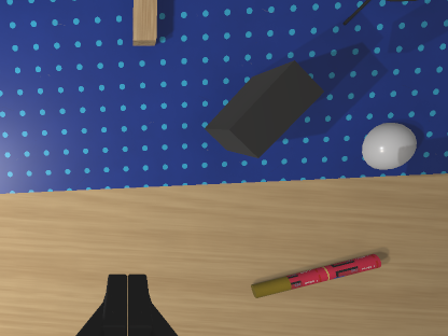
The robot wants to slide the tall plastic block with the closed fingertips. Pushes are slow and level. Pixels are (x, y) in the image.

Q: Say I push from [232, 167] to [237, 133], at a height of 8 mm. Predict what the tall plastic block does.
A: It slides, and turns clockwise by about 10° (seen from above).
